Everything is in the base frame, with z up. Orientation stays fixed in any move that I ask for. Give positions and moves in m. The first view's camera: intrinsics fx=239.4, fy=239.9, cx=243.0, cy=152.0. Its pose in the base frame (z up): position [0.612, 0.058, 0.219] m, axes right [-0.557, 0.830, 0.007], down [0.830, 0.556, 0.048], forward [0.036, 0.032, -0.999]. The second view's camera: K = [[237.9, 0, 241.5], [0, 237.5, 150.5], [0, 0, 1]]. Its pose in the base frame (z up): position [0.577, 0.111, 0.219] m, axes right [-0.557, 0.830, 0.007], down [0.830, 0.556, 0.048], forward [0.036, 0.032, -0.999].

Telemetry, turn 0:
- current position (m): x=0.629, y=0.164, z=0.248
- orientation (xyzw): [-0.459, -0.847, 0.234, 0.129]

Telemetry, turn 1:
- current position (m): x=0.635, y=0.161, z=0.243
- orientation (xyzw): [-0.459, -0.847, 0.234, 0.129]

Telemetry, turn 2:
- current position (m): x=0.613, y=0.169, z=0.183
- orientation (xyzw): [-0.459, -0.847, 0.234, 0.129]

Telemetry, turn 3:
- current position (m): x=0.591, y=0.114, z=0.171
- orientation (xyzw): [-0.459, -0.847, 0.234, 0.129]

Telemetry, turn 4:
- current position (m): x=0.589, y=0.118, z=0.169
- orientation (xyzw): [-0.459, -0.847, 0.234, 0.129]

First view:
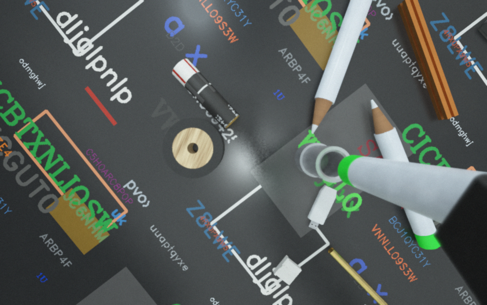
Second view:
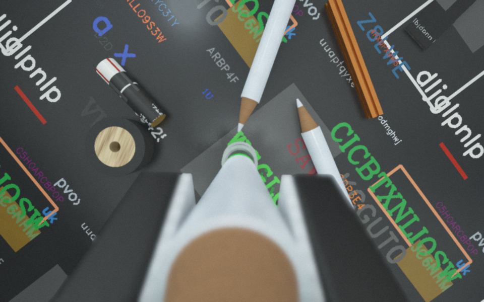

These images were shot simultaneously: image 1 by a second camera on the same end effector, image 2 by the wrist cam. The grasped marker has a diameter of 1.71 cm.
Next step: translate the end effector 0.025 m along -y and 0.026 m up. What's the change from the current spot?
x=0.000, y=-0.025, z=0.026
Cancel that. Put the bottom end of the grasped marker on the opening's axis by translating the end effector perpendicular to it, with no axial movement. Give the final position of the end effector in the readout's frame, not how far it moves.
x=0.589, y=0.118, z=0.169
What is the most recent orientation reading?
[-0.459, -0.847, 0.234, 0.129]
